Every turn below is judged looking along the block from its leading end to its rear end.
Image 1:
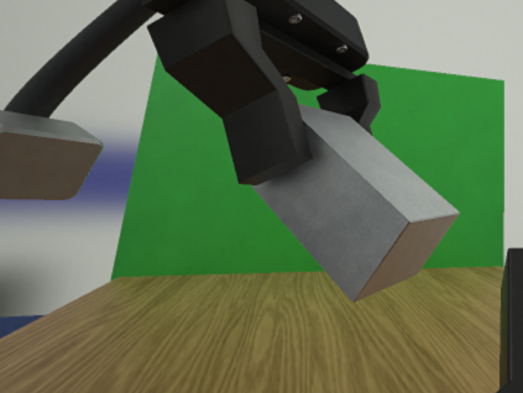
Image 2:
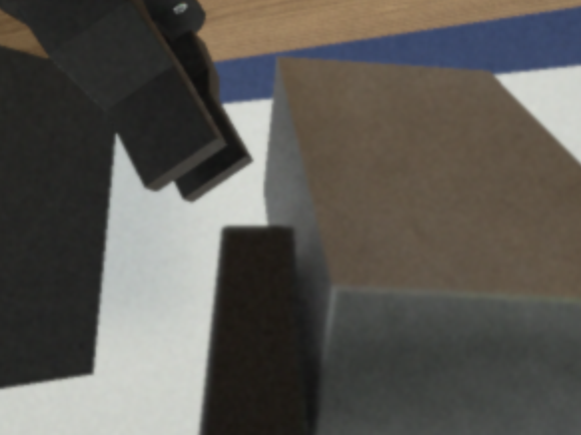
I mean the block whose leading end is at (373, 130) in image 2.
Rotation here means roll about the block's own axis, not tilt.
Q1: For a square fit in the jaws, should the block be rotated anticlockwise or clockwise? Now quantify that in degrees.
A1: Clockwise, 5 deg
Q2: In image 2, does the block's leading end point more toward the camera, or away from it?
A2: Away
